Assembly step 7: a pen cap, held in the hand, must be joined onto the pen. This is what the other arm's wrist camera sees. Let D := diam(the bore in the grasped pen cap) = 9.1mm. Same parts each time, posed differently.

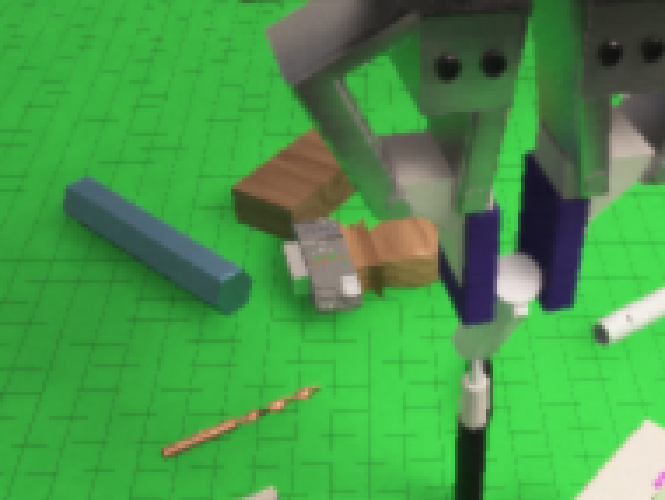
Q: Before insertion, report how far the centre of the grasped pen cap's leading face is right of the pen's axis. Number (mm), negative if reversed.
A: -1.5
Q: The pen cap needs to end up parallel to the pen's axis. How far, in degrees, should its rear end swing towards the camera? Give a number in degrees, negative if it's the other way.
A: -34
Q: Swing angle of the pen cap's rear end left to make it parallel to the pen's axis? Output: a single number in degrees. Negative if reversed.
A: +9
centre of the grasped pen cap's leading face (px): (472, 341)

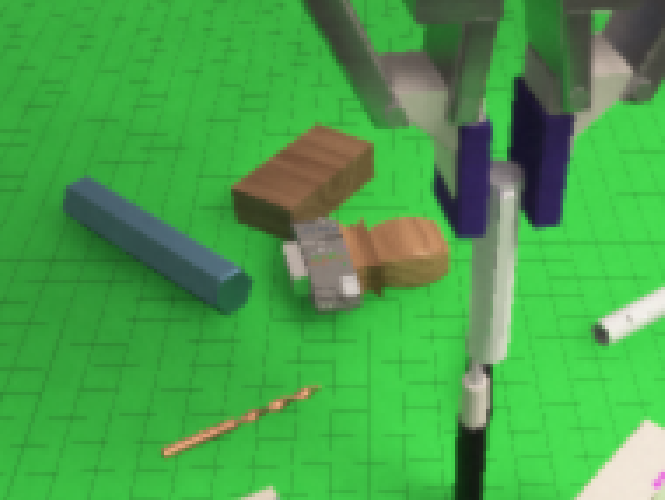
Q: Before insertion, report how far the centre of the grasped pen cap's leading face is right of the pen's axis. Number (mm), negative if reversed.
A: +2.8
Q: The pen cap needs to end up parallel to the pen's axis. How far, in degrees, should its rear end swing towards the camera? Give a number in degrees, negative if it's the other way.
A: 0
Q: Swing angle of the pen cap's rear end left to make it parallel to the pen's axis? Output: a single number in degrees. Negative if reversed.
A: 0
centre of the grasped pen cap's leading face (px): (487, 351)

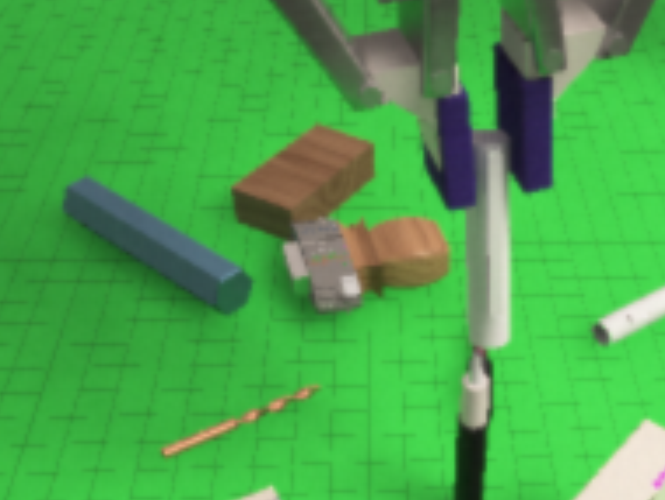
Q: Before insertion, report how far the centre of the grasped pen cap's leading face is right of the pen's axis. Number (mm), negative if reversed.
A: +3.1
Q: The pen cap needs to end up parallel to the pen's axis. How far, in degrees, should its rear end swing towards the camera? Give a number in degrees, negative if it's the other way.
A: +10
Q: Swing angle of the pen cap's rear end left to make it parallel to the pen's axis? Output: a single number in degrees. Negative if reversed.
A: -4
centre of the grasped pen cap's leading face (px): (488, 338)

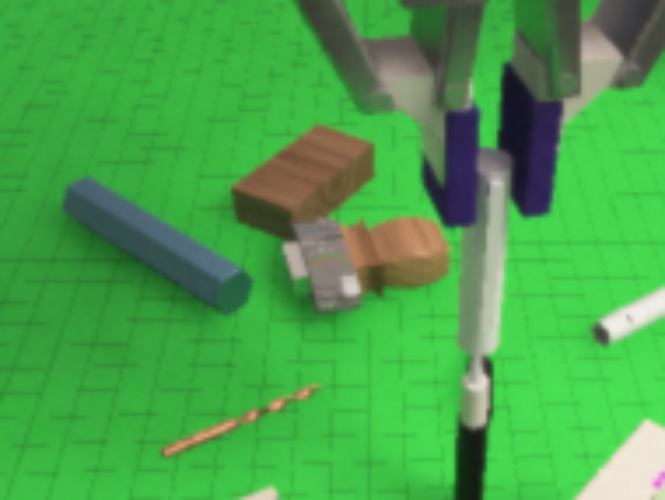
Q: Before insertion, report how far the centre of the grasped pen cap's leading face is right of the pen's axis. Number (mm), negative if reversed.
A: 0.0
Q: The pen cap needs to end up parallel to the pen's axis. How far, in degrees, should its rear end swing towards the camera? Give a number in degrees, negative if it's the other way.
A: 0
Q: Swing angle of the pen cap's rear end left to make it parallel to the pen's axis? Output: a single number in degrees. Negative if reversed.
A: 0
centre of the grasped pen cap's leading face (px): (477, 342)

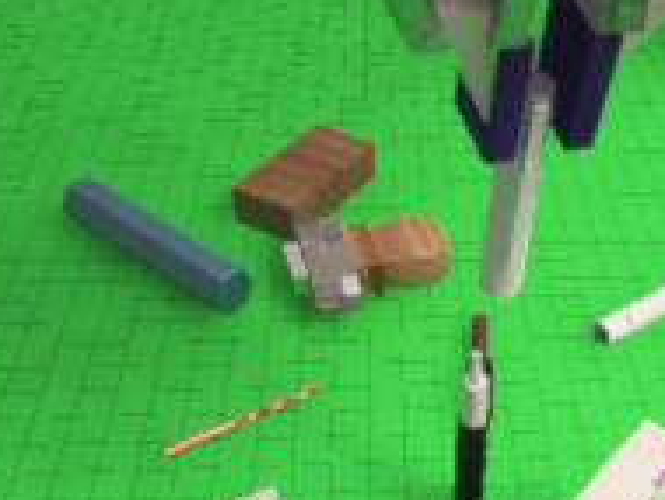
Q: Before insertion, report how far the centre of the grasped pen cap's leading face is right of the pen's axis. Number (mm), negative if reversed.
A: +4.7
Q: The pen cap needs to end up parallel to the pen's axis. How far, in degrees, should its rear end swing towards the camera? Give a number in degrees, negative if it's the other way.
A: -1
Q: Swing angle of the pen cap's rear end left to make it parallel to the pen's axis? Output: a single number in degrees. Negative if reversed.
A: +3
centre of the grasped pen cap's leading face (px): (498, 285)

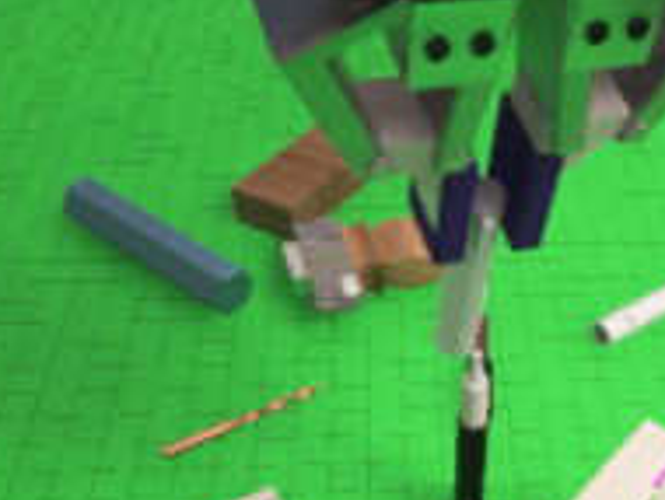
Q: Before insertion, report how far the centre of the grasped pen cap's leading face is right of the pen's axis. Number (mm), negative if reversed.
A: -6.4
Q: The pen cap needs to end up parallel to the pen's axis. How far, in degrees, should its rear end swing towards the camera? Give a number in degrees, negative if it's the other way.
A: -13
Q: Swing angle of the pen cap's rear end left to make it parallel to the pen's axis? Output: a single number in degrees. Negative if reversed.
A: +5
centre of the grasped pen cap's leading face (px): (454, 341)

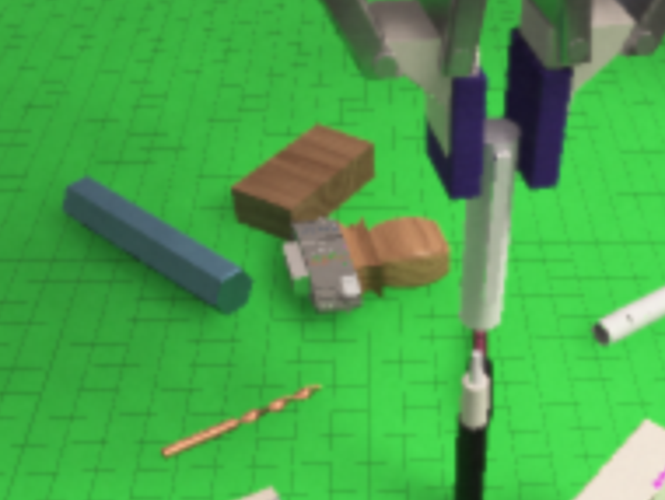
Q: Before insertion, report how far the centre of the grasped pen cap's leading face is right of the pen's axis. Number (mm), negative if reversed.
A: +0.2
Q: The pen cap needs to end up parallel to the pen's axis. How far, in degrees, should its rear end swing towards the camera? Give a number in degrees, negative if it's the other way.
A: -2
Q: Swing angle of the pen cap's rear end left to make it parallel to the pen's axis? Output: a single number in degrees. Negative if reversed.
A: +1
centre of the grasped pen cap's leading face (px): (479, 317)

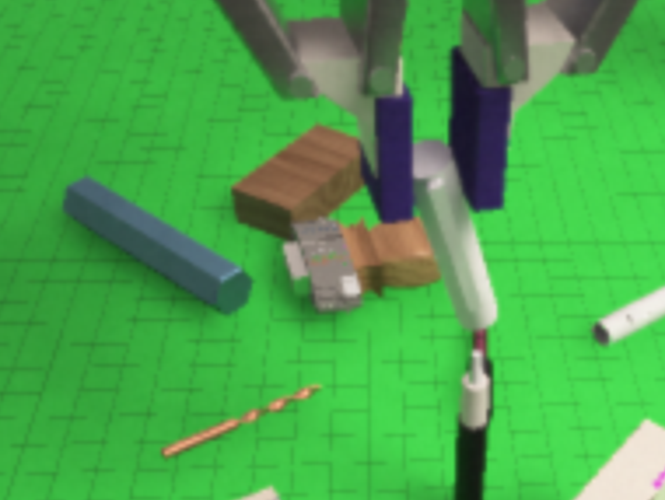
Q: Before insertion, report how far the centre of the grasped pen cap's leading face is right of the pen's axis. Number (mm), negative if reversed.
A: -0.5
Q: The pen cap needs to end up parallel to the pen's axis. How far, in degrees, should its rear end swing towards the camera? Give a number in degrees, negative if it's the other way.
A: -14
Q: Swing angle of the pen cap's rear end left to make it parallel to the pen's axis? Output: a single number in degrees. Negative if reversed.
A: -13
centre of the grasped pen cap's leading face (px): (477, 314)
